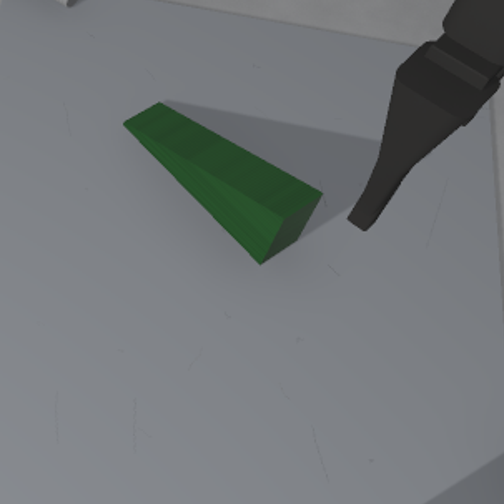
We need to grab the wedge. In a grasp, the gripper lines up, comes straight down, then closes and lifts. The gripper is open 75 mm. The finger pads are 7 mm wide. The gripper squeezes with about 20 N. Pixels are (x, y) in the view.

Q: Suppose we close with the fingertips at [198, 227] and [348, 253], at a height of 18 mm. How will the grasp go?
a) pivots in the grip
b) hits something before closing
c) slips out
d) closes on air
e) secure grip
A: c
